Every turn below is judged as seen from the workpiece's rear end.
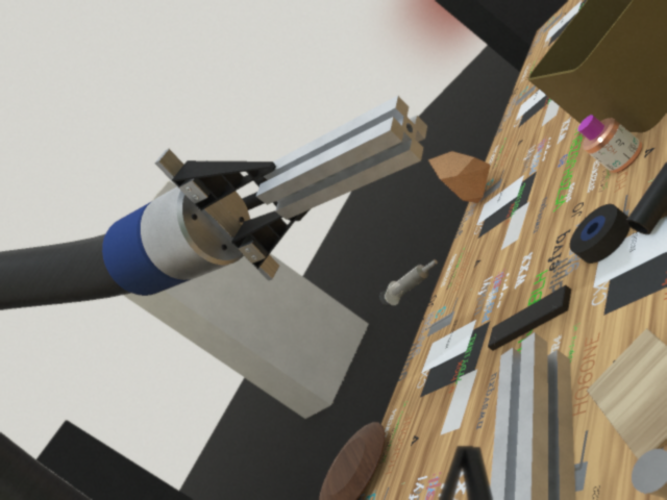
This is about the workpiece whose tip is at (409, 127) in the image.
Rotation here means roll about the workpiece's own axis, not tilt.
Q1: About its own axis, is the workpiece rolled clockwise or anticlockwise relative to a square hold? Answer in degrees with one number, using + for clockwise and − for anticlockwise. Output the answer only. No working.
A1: 11
